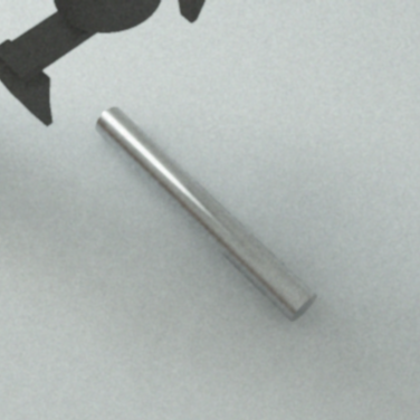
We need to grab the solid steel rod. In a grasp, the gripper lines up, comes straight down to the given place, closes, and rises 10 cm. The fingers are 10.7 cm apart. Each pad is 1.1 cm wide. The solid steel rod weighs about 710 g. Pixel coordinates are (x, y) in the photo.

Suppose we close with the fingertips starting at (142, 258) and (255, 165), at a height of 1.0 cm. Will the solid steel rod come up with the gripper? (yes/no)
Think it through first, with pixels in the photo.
Way in: clear.
The fingers overlap it by 1.5 cm from their tips.
Width at the pads: 2.3 cm
Once gripped, the pads press on it head-on.
Weight: about 710 g
Center of mass: (200, 208), 0.1 cm horizontally from the middle of where it's gripped
The pads can hold that.
Answer: yes
